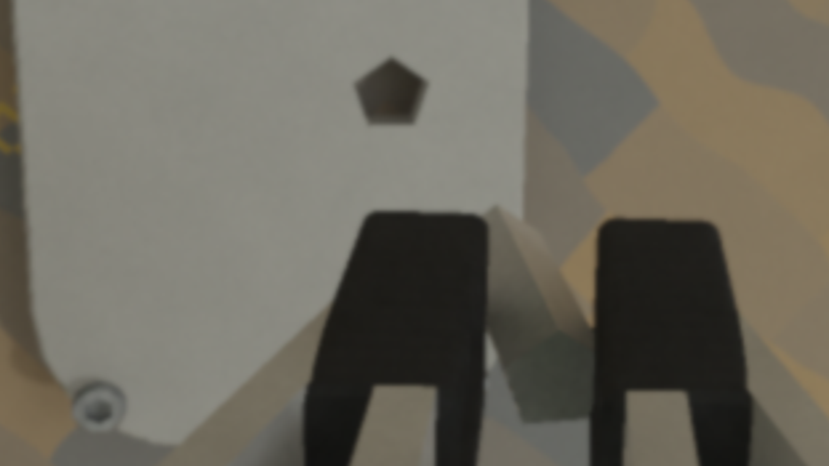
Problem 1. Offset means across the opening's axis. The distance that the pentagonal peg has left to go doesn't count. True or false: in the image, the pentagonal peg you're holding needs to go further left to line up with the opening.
True
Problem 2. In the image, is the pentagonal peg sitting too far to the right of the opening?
Yes
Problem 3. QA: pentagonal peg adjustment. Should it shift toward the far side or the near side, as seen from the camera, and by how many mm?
Near side, 3.9 mm
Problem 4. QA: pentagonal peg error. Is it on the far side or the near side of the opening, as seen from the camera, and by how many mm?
Far side, 3.9 mm
